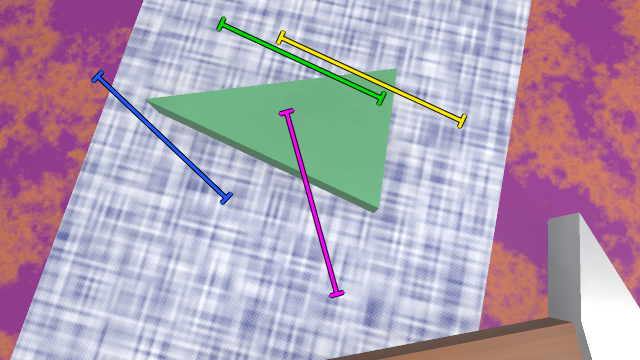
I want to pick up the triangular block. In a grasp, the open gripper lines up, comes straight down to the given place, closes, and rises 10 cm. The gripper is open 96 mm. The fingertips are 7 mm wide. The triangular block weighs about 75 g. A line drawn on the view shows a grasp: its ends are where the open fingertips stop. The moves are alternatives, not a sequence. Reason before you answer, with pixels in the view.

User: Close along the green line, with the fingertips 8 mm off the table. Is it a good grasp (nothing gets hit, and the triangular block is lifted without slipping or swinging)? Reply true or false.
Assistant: Open fingertips: [221, 23] and [381, 98]
Way in: a finger hits the triangular block at [387, 84].
Answer: false

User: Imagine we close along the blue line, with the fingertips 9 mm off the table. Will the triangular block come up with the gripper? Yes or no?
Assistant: Open fingertips: [97, 76] and [226, 198]
Way in: clear.
Between the pads: nothing. They close 5 mm to the side of it.
Answer: No
